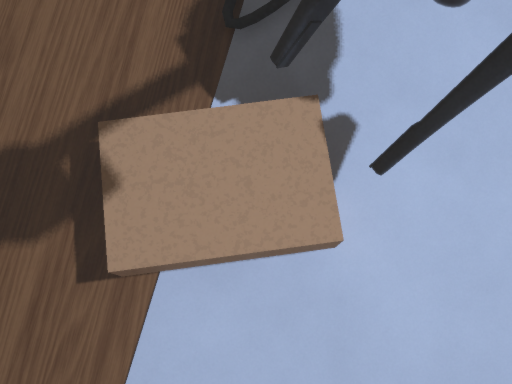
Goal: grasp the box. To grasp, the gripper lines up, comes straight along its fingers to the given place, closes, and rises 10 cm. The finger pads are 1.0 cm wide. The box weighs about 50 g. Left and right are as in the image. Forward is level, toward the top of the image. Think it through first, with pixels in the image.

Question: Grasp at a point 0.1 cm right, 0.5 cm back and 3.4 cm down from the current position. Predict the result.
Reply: Open fingertips: (280, 105) and (359, 191)
Their height above the table: -0.2 cm
Way in: a finger hits the table at (372, 183).
Answer: A finger hits the table on the way in.
